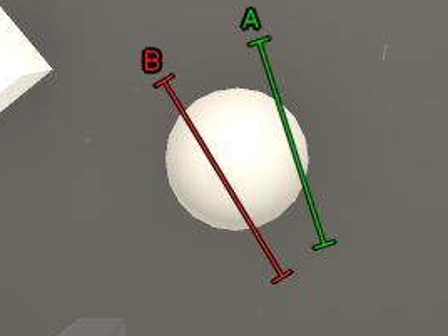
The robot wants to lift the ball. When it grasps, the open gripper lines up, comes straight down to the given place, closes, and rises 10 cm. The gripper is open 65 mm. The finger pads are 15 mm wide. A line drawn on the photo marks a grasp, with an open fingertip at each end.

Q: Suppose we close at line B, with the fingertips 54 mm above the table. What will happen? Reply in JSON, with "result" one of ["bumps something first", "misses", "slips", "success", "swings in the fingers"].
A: {"result": "misses"}
